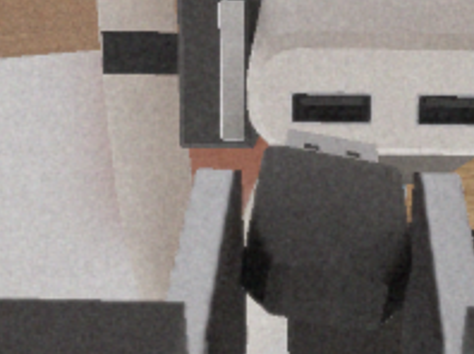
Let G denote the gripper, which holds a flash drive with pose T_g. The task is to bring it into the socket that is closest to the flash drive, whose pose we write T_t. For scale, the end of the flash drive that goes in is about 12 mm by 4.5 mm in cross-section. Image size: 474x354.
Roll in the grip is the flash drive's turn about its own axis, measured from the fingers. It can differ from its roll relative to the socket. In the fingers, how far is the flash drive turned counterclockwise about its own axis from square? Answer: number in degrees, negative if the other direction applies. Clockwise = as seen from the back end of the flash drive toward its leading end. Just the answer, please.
-10

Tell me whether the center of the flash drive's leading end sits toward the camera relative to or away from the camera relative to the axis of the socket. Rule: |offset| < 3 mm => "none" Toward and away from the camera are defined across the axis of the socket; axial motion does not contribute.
toward

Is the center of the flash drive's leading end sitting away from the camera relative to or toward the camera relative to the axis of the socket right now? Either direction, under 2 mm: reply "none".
toward

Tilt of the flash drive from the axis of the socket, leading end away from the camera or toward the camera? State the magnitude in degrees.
away, 6 deg

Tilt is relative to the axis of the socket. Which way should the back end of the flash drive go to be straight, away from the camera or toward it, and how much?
Away from the camera, 6 degrees.

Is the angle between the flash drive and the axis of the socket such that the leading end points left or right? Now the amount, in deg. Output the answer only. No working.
0 deg

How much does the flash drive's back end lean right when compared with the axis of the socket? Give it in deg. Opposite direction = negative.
0

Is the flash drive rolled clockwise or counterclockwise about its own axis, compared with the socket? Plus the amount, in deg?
clockwise, 10 deg

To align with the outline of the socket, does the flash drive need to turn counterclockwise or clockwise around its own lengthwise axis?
counterclockwise

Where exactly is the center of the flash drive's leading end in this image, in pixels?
[329, 151]

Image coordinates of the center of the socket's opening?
[331, 108]

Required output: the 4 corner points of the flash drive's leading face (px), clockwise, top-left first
[287, 127], [377, 143], [370, 175], [281, 159]

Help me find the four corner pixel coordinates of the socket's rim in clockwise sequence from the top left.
[291, 93], [371, 94], [370, 123], [291, 121]

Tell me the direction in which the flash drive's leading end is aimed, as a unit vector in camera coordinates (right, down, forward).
[0.03, -0.46, 0.89]

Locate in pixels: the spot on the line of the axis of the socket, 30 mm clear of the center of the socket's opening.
[329, 201]

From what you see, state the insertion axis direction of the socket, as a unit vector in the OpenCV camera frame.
[0.03, -0.55, 0.84]

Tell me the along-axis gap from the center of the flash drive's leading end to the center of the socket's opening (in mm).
25.1 mm

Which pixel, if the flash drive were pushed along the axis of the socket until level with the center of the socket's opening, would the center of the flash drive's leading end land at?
[330, 79]

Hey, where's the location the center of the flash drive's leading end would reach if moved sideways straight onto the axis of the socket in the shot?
[330, 183]
